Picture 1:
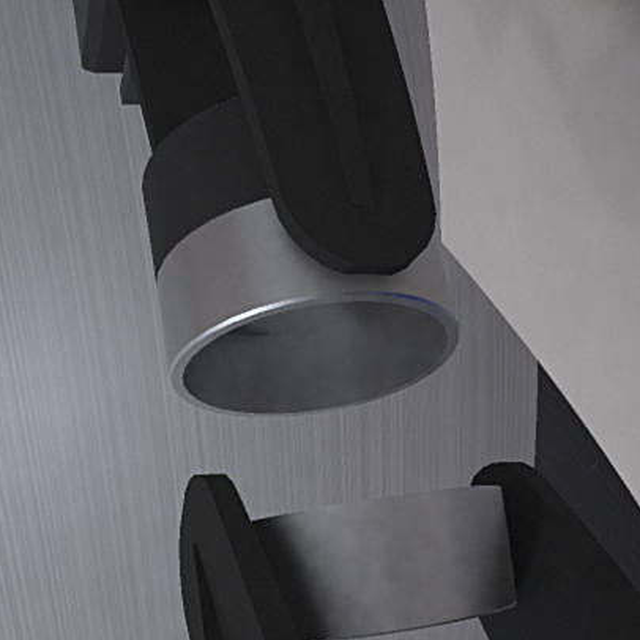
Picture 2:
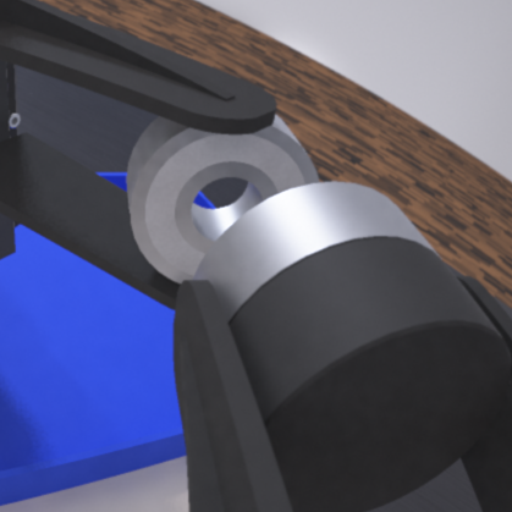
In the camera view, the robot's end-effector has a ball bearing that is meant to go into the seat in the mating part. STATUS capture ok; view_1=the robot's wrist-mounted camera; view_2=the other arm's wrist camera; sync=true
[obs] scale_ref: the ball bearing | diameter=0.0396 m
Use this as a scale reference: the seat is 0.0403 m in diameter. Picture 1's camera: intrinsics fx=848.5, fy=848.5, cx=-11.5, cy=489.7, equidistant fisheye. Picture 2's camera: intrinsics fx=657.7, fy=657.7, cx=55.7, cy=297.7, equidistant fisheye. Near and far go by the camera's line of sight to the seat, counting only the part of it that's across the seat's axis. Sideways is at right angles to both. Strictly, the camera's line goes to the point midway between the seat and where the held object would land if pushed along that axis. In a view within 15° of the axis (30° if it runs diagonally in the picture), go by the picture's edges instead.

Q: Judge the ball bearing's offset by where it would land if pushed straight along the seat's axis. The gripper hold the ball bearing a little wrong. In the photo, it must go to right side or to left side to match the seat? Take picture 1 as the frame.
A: Left side
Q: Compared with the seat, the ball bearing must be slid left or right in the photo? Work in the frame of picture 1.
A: Left
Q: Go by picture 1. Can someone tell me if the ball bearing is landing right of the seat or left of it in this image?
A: It's landing right of it.
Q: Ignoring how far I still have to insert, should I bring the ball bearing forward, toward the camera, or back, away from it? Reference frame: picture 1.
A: I should bring it back.
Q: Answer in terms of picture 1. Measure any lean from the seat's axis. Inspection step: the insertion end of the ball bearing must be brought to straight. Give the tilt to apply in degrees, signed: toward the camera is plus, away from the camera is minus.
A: -8°
